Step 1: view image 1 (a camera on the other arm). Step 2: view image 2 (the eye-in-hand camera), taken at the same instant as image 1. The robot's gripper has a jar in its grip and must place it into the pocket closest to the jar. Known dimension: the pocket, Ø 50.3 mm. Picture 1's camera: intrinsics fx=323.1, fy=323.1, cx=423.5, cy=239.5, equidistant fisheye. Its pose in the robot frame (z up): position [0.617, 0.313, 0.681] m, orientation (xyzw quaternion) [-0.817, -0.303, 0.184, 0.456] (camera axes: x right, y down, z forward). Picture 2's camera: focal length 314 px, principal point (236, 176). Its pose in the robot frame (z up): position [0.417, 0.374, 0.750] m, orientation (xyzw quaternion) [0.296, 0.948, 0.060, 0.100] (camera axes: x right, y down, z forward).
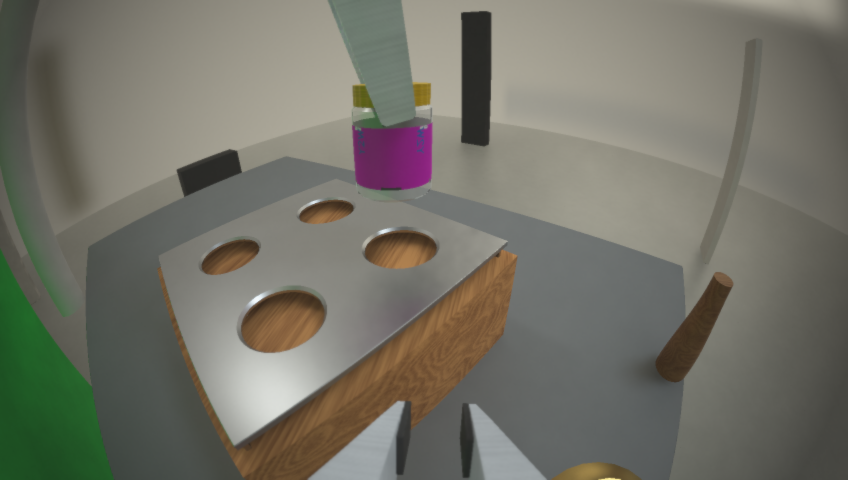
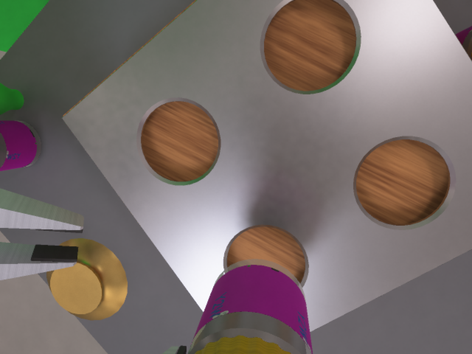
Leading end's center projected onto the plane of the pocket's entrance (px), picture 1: (398, 246)
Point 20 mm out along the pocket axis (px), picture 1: (398, 219)
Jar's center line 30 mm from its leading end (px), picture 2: (252, 343)

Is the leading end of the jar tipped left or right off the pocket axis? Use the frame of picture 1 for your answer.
Left

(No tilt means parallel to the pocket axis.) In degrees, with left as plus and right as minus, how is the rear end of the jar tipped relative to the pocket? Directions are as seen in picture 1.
-2°

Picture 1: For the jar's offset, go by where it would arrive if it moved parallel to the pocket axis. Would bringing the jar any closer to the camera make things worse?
Yes
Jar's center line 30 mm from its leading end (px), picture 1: (392, 142)
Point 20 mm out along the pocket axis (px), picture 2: (262, 281)
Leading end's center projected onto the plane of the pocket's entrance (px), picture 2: (263, 263)
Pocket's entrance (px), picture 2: (265, 265)
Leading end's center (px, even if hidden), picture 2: (257, 300)
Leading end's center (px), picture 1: (393, 189)
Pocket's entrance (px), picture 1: (400, 245)
